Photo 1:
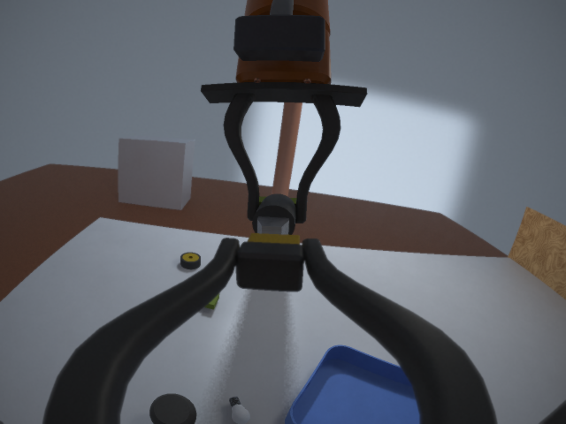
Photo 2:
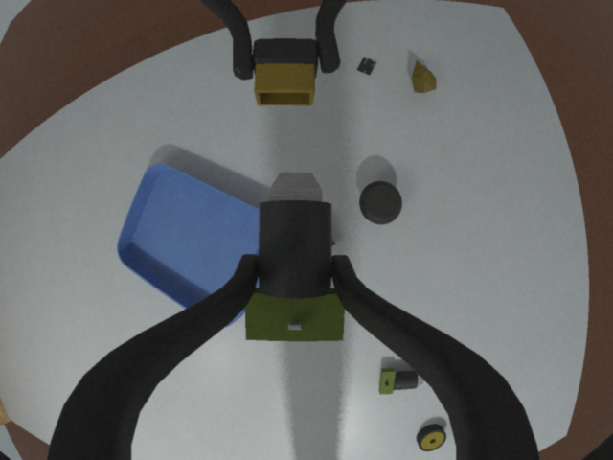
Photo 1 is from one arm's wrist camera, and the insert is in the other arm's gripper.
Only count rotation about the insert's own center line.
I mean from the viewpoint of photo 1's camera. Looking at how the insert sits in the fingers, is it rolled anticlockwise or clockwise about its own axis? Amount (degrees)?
0 degrees
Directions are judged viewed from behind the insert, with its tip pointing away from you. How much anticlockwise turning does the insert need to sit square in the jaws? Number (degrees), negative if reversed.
0
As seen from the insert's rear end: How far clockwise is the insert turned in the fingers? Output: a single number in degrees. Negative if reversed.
0
